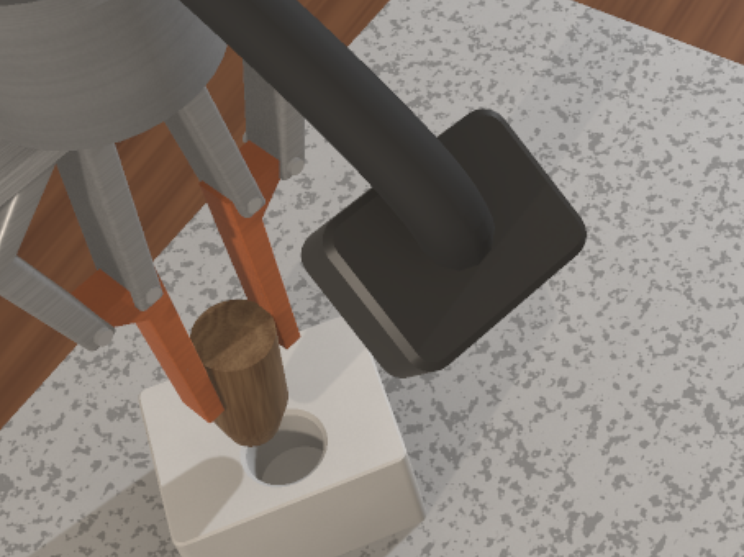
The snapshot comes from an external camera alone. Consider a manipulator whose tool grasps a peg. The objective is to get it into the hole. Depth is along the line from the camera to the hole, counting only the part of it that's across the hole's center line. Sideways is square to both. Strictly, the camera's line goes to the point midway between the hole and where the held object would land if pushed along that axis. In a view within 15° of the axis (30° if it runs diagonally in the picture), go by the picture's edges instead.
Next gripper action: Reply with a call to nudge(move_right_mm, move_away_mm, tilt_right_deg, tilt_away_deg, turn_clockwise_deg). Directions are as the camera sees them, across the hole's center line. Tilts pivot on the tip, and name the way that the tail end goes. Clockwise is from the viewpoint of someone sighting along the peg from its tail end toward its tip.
nudge(5.0, -5.2, -6, 4, 0)

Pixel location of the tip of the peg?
[253, 423]

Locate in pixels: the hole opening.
[284, 447]

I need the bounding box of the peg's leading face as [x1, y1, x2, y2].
[226, 399, 280, 446]

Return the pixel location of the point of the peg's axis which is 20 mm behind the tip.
[245, 387]

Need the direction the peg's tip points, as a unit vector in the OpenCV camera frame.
[-0.05, 0.66, 0.75]

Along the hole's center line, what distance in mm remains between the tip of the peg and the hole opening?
10.9 mm

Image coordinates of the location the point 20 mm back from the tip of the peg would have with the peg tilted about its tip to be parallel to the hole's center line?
[236, 387]

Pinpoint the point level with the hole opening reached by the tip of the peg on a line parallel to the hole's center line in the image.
[262, 441]
